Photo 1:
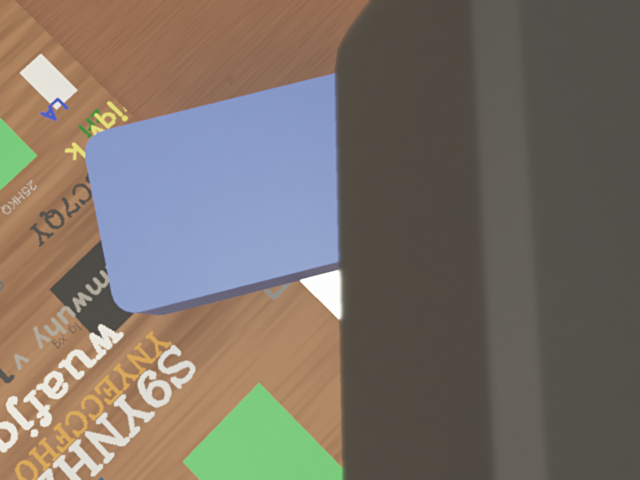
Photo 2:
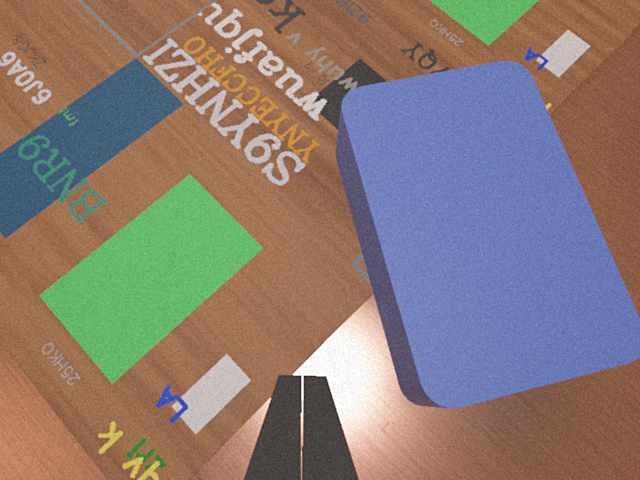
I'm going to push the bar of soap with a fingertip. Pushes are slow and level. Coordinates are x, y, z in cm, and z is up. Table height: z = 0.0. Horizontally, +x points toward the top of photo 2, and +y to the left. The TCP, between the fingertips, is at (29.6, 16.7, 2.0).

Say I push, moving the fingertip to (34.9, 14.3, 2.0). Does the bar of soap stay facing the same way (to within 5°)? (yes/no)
no

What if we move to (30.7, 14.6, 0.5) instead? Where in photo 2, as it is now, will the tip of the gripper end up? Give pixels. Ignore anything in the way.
(384, 351)
